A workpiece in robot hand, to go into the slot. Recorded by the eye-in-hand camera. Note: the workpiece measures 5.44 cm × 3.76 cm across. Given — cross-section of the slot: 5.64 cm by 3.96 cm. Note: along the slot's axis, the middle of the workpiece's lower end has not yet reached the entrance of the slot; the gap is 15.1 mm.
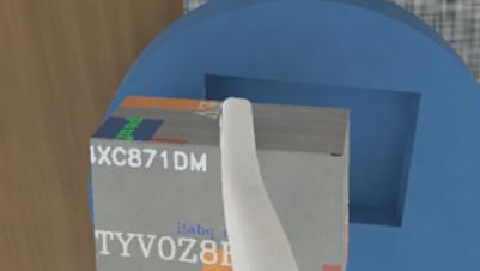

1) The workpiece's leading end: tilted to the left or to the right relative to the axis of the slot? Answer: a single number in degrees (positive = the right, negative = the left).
9

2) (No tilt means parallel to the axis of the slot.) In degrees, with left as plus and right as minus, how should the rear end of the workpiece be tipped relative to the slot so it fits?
-9°

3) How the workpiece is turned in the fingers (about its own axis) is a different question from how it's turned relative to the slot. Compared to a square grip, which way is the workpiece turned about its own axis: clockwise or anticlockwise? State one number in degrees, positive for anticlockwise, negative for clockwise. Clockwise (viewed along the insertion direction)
11

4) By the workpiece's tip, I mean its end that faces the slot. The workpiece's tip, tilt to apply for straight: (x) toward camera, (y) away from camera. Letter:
x

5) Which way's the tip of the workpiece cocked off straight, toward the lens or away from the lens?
Away

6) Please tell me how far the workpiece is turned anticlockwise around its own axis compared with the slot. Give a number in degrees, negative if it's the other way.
6

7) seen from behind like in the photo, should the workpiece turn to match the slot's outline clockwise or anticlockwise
clockwise

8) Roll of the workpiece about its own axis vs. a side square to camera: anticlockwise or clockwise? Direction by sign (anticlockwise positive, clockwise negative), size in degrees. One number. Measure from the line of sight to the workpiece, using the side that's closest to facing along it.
22

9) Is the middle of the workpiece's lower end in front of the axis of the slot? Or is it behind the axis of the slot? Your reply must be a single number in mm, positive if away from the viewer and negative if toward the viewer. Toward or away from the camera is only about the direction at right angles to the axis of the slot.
-2.2

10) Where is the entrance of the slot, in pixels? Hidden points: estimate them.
(305, 152)

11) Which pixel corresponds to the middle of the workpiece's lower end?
(237, 174)

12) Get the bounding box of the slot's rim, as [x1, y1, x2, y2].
[194, 73, 421, 227]

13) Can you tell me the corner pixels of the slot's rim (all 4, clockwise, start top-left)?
(204, 73), (421, 93), (401, 227), (194, 208)

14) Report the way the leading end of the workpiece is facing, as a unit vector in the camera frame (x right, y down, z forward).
[0.17, -0.18, 0.97]

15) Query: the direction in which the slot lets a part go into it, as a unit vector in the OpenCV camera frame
[0.02, -0.24, 0.97]

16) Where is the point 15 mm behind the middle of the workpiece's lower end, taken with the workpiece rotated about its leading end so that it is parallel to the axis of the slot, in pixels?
(234, 208)

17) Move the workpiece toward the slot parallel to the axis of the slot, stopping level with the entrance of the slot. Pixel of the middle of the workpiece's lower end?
(239, 144)

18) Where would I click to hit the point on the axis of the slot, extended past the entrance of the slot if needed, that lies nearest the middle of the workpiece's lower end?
(307, 182)

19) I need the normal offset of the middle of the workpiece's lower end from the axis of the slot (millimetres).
17.5
